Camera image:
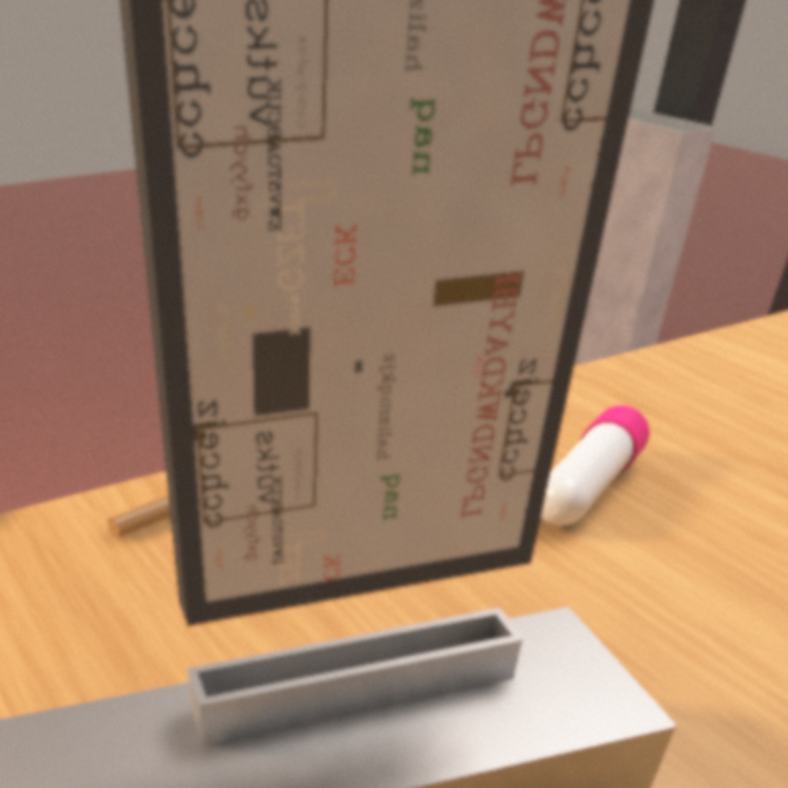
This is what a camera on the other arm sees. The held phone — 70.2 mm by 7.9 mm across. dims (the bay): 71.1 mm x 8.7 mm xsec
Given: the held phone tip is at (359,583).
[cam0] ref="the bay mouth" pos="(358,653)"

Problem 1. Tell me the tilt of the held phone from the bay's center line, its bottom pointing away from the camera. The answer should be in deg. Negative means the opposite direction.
0
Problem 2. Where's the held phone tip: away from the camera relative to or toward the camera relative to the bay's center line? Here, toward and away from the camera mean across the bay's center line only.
Toward
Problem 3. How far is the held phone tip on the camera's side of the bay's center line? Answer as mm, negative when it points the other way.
9
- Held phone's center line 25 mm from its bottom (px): (367,465)
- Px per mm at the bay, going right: 4.6
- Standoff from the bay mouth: 25 mm
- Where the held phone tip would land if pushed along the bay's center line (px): (353,679)
